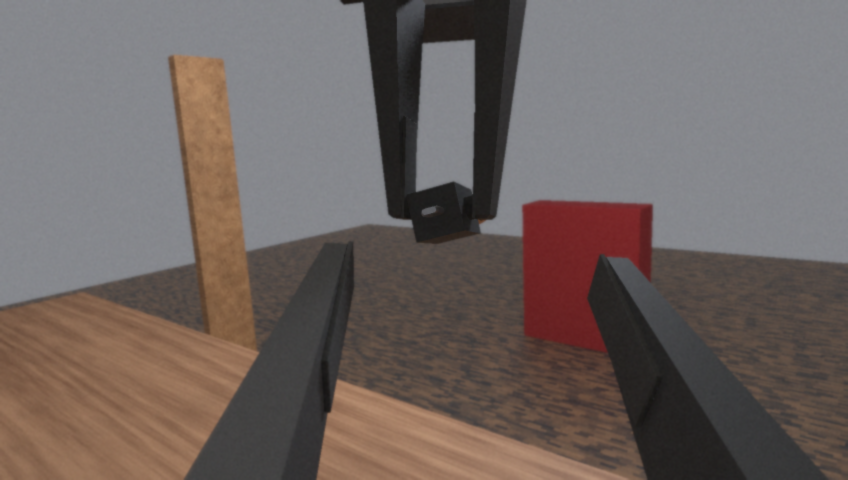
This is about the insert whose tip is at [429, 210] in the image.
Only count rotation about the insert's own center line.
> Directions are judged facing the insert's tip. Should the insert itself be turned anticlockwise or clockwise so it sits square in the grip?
clockwise
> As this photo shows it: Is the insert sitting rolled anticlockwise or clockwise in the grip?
anticlockwise
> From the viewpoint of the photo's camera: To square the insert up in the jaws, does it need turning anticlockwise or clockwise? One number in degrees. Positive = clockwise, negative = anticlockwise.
+14
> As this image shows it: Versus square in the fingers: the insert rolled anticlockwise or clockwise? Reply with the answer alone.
anticlockwise
